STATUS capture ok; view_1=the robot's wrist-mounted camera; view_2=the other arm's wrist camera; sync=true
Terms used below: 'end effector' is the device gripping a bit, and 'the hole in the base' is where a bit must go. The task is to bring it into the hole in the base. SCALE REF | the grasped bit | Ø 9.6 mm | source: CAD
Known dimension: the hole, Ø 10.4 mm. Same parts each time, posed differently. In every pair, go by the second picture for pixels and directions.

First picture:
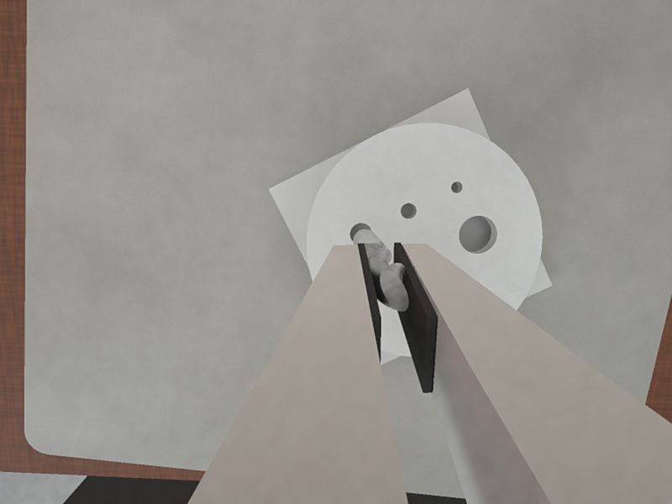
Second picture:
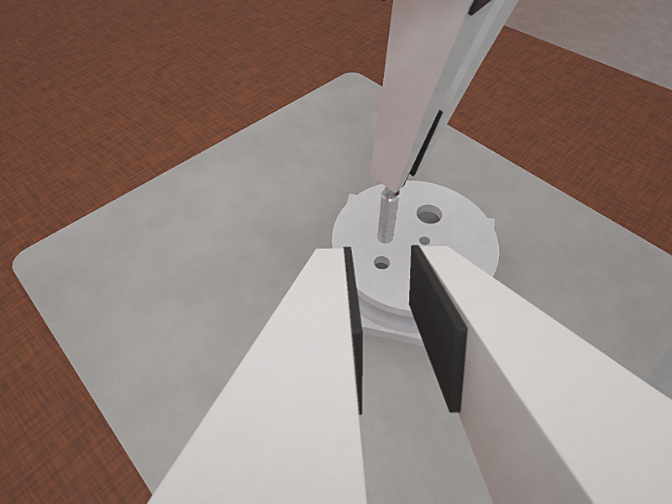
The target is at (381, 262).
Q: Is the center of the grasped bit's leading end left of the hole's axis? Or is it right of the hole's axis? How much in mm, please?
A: 0.0 mm

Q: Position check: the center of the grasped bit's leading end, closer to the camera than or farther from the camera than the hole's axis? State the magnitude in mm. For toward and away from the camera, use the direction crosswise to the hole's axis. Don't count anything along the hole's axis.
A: 0.0 mm

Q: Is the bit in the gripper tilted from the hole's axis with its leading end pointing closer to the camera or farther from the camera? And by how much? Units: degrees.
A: 0 degrees
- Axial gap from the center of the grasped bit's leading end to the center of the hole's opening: 25.2 mm

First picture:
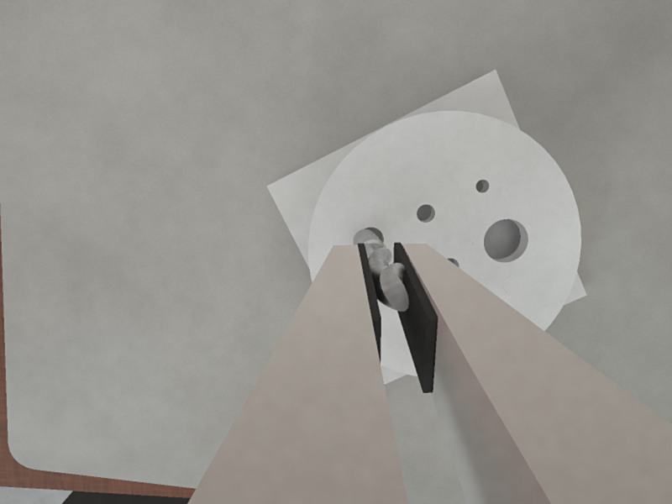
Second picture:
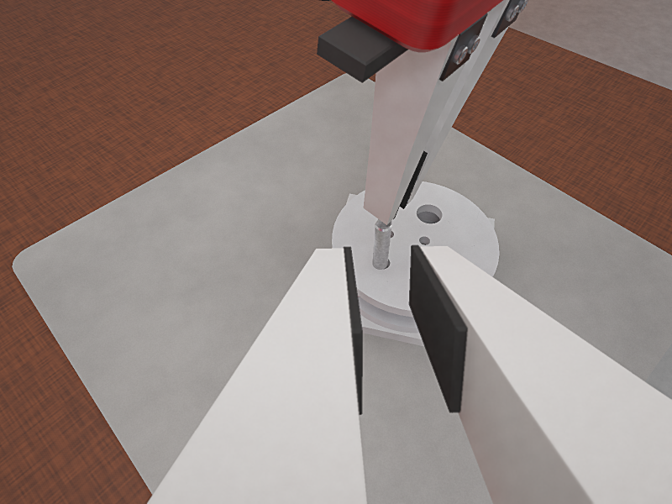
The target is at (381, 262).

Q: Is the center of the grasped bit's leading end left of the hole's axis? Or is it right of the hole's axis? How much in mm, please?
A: 1.1 mm left

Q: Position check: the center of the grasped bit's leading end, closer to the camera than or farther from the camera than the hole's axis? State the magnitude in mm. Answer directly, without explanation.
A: 2.2 mm closer

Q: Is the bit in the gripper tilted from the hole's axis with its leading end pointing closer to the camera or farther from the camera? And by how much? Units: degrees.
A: 2 degrees closer
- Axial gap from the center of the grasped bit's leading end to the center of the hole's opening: 0.8 mm

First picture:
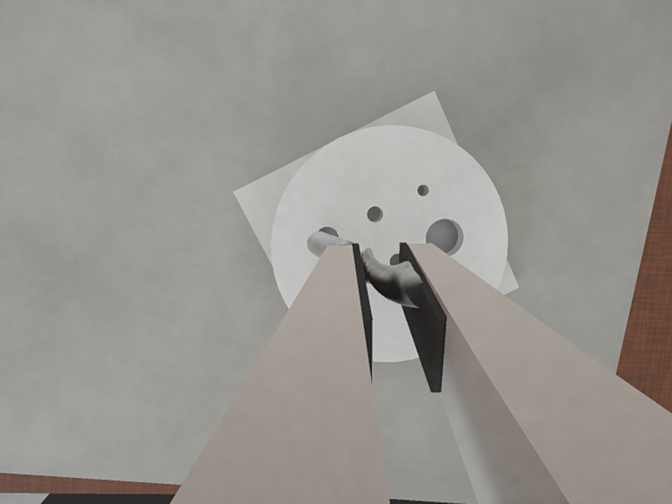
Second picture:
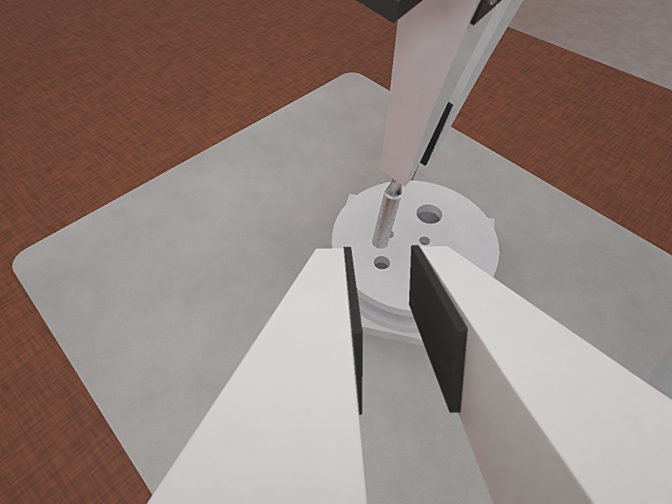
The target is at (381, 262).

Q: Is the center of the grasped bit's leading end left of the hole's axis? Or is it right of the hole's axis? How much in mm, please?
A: 2.8 mm left

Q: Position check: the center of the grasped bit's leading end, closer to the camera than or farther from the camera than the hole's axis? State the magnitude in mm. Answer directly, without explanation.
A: 3.4 mm closer

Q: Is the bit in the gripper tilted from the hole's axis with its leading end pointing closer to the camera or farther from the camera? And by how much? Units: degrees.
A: 11 degrees closer
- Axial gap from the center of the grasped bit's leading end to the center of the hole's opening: 23.0 mm

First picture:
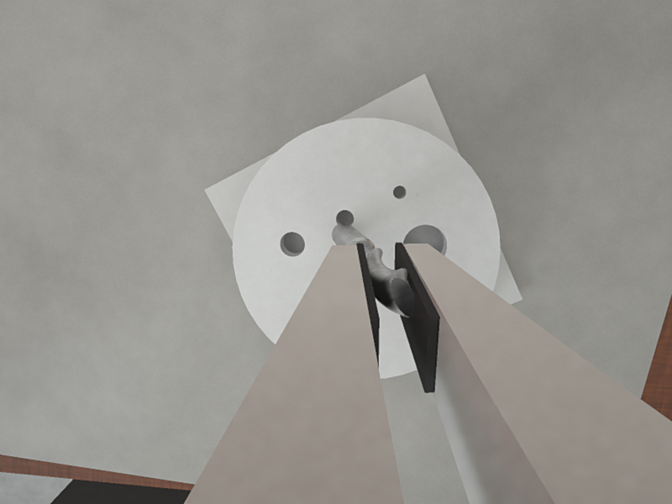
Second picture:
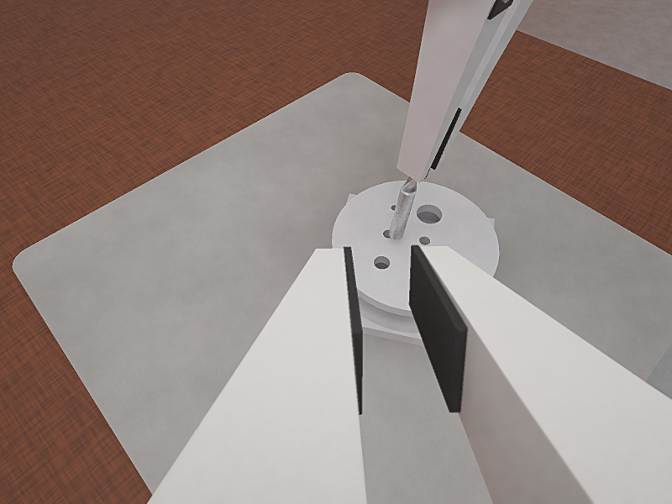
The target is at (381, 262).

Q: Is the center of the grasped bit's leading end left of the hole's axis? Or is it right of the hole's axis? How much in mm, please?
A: 6.3 mm right

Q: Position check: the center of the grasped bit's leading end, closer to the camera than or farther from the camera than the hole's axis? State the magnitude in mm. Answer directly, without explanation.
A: 20.9 mm farther

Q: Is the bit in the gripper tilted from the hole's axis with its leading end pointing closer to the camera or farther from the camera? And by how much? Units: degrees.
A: 10 degrees closer
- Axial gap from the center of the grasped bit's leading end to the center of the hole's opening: 3.3 mm

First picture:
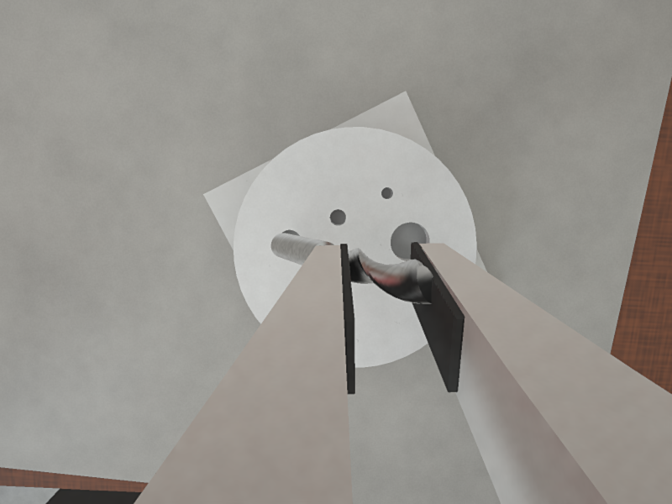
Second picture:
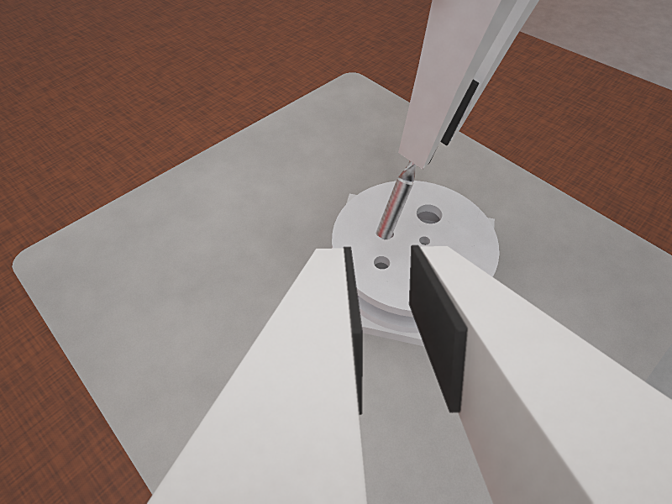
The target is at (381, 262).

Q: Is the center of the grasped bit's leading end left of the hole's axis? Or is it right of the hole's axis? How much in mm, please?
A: 1.5 mm left

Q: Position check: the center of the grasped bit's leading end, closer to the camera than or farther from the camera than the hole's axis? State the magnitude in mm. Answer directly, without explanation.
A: 0.7 mm farther

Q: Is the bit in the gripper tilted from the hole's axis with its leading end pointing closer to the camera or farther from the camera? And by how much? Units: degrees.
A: 25 degrees closer
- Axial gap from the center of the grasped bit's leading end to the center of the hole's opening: 25.7 mm

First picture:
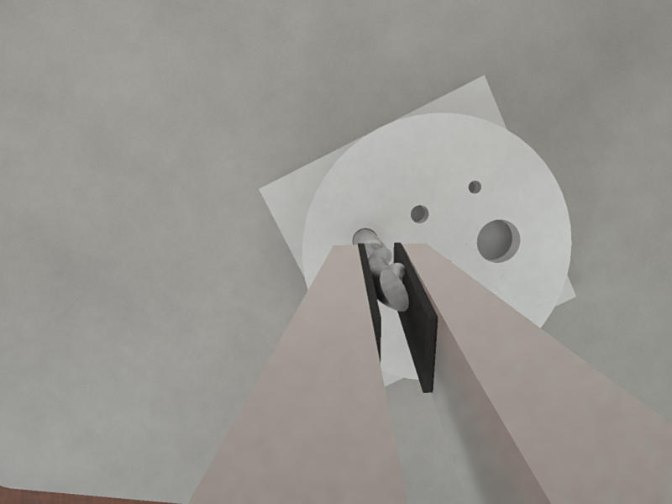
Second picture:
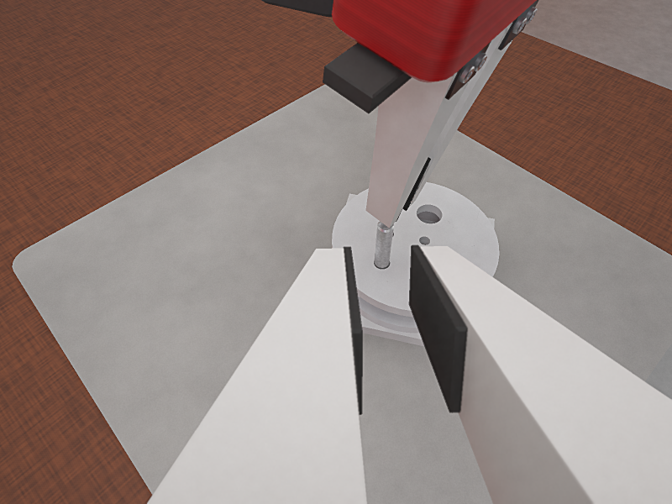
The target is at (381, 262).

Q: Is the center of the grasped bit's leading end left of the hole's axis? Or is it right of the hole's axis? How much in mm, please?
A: 0.2 mm left

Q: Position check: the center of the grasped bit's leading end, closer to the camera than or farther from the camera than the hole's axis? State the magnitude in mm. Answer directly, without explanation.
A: 0.1 mm closer

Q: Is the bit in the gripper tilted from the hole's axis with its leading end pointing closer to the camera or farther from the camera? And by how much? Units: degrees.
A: 1 degree farther
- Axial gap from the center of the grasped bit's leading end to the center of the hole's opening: 0.2 mm
